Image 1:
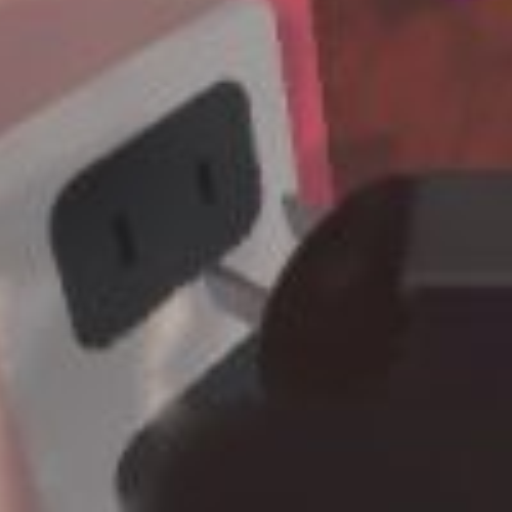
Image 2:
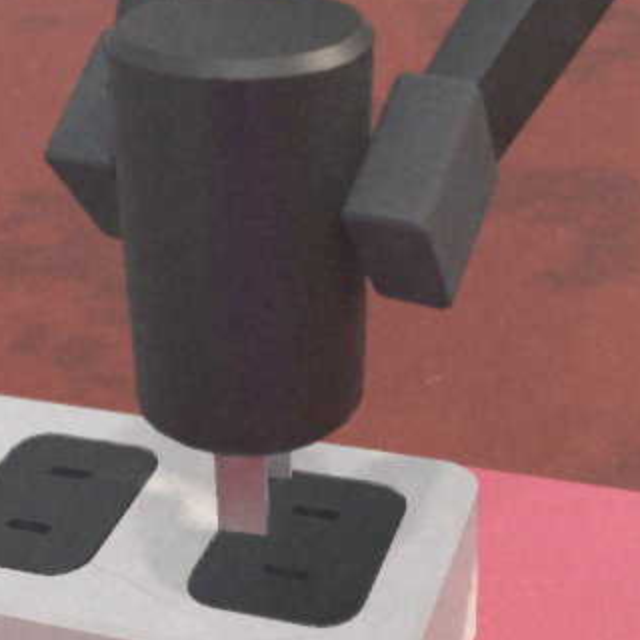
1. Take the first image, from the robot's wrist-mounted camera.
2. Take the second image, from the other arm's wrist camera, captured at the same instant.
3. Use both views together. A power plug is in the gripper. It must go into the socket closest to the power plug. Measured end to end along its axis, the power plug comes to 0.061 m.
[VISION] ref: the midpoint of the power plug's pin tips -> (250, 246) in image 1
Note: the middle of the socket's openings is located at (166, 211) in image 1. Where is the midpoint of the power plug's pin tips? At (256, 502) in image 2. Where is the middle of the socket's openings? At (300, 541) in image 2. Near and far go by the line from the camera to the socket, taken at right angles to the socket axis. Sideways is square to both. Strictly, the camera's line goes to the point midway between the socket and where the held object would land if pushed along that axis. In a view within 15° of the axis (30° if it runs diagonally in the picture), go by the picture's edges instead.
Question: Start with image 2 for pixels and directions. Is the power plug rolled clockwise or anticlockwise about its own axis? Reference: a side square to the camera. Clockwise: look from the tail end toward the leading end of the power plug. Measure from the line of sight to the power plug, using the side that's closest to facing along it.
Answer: Clockwise
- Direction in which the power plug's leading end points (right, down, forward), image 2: [-0.01, 0.82, 0.57]

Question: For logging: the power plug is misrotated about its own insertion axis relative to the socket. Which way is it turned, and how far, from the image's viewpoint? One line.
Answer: counterclockwise 7 degrees

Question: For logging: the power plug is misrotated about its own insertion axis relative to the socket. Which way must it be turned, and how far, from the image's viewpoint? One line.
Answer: clockwise 7 degrees
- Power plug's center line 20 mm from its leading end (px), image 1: (376, 308)

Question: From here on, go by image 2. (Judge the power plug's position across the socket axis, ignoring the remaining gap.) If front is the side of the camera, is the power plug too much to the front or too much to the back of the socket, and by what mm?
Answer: Too much to the front, 1.7 mm.

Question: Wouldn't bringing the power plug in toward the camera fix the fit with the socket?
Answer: No

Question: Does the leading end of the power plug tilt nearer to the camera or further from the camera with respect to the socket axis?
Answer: Nearer

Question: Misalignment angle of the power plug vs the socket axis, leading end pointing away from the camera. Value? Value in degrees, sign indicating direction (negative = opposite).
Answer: -2

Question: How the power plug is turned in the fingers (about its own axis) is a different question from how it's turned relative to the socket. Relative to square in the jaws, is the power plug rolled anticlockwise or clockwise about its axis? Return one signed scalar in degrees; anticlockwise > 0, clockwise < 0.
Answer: 13
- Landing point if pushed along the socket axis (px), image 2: (263, 554)
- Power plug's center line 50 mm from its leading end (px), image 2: (244, 127)
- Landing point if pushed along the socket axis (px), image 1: (195, 221)
